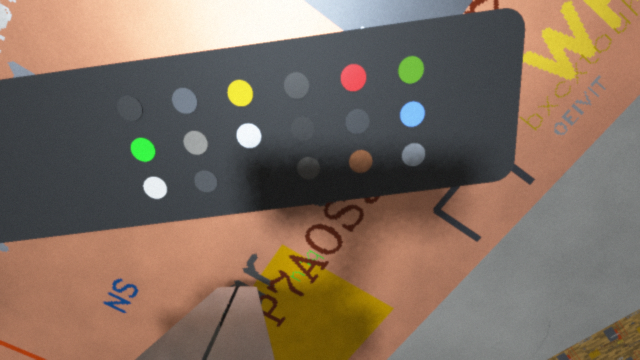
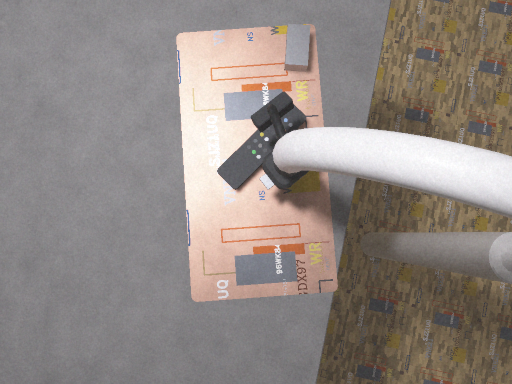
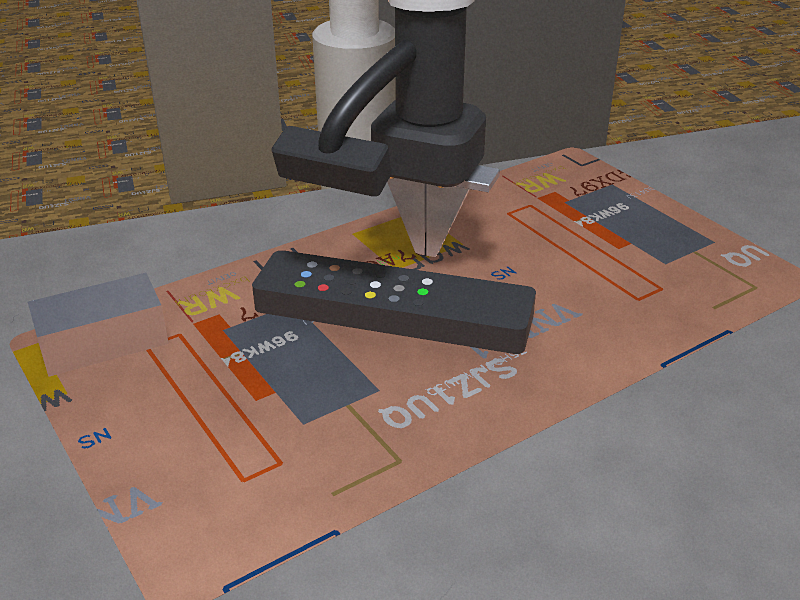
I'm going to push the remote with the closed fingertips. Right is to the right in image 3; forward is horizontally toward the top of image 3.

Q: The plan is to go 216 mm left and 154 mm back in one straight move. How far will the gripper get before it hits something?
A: About 43 mm
